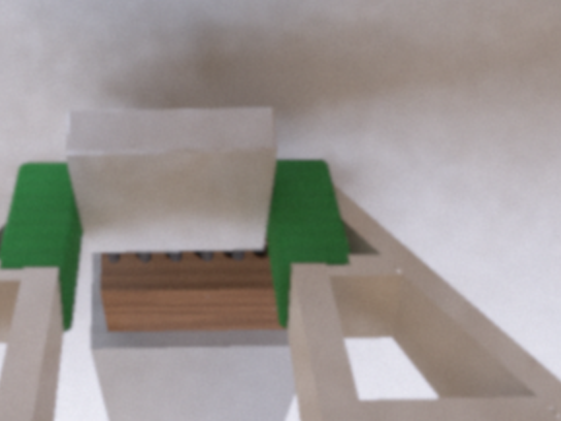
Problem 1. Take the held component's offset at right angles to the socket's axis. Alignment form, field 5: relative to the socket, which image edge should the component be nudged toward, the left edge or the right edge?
Right edge
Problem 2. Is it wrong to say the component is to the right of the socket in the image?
Yes
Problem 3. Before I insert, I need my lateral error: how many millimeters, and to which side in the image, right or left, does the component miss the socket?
3.0 mm, left
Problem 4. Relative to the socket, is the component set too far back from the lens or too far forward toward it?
Too far forward toward the lens, 3.3 mm.
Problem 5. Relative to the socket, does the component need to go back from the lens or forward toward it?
Back from the lens, 3.3 mm.
